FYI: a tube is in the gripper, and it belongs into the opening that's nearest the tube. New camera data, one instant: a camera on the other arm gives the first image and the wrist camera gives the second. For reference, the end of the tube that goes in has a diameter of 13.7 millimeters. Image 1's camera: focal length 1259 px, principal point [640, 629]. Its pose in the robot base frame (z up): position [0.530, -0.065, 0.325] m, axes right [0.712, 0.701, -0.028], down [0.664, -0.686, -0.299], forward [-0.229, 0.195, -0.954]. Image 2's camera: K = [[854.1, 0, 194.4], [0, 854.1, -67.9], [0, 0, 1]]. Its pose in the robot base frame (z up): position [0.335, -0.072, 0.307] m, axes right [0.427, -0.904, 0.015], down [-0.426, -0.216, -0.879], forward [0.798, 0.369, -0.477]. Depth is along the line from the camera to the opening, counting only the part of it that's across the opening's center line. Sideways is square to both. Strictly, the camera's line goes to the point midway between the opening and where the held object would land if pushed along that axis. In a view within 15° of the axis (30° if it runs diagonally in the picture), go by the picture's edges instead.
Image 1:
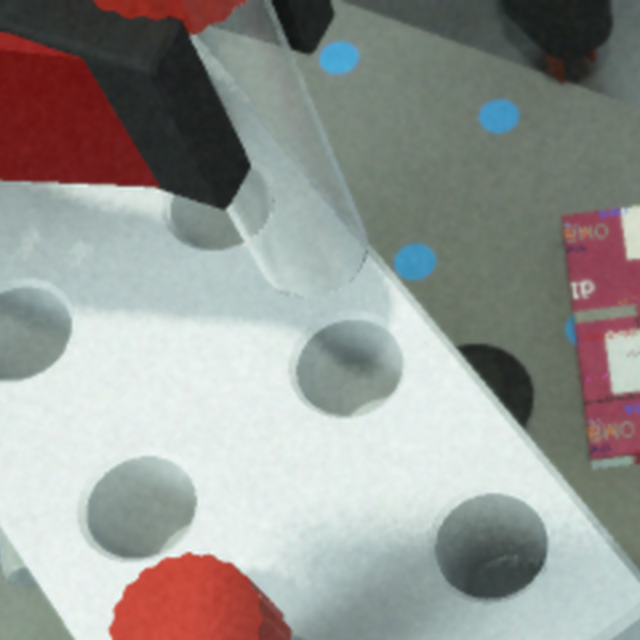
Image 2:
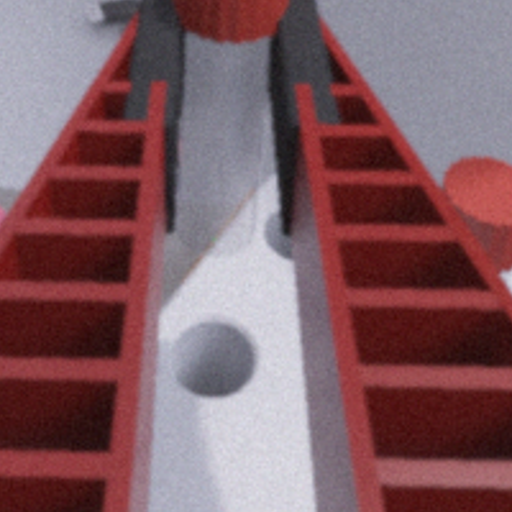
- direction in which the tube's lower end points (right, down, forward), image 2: [-0.03, 0.88, 0.48]
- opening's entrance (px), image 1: [348, 363]
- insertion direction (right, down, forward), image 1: [0.03, 0.30, 0.95]
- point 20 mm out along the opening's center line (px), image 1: [310, 288]
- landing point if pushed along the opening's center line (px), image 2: [212, 338]
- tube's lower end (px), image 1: [315, 253]
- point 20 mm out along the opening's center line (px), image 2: [215, 282]
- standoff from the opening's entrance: 29 mm
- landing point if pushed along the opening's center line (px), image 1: [370, 370]
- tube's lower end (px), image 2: [216, 229]
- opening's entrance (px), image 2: [212, 355]
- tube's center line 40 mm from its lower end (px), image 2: [227, 42]

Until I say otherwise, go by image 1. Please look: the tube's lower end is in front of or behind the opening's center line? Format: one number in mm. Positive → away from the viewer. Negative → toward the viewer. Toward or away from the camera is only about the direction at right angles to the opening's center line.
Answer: -2

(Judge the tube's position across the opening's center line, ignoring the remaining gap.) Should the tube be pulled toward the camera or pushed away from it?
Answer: pushed
